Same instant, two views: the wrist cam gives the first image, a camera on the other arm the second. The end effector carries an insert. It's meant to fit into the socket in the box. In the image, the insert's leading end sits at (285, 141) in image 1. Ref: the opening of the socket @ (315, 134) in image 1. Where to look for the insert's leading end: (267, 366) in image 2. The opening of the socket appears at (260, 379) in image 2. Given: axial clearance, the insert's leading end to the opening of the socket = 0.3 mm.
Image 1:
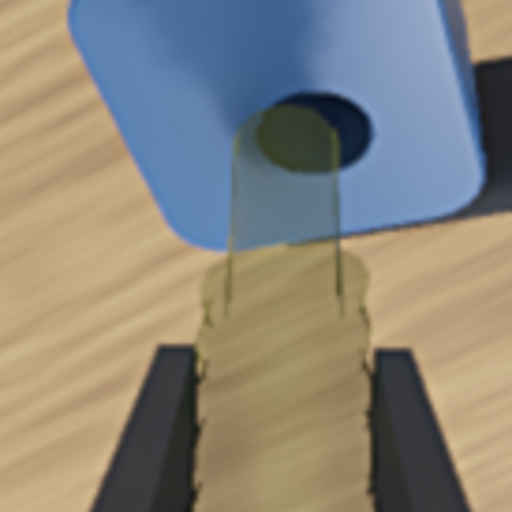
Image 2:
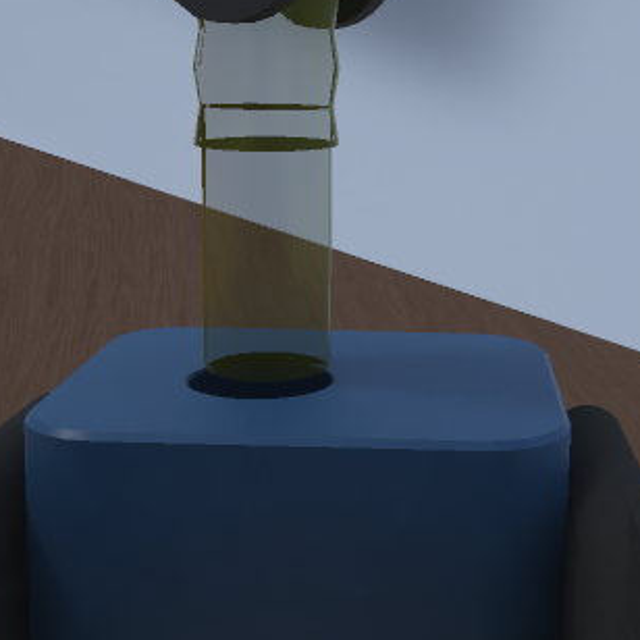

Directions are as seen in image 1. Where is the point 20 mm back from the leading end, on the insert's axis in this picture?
(284, 295)
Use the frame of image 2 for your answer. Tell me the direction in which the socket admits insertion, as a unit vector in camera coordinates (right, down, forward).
[-0.02, 0.99, 0.15]
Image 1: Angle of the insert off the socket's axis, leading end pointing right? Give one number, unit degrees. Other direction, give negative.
0
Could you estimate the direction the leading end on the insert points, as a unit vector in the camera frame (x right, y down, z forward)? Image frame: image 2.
[-0.02, 0.99, 0.15]
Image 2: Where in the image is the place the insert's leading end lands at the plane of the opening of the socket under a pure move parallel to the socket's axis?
(267, 369)
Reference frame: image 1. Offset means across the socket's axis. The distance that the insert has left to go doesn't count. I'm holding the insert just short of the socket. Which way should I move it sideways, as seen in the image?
Right.
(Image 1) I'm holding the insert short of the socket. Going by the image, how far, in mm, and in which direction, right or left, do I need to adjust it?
3 mm, right
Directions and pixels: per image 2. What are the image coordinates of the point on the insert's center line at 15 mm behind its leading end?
(267, 188)
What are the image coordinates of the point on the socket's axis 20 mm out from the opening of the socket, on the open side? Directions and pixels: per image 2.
(260, 134)
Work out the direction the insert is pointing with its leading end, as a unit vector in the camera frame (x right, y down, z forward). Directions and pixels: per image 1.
[0.00, -0.71, 0.71]
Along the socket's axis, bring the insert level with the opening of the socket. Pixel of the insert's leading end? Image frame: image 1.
(285, 139)
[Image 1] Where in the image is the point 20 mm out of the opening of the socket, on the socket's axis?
(315, 288)
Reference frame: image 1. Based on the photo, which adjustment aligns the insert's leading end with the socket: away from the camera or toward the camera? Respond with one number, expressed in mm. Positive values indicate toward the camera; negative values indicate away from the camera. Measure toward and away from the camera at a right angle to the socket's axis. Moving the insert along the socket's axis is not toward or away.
1
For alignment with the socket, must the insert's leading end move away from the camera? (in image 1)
No
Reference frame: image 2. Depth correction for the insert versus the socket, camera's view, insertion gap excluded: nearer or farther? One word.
nearer
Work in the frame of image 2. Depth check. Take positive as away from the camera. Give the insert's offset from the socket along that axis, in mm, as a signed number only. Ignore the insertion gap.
+3
